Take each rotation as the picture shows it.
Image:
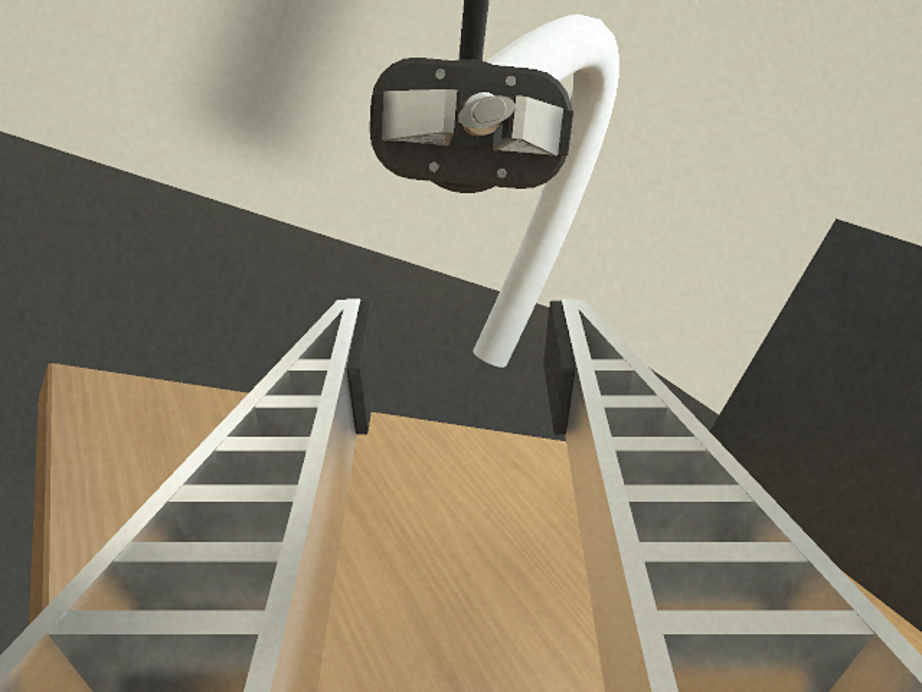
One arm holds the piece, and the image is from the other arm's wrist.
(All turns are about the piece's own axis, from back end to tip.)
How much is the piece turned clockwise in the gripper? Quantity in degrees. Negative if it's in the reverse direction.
-19
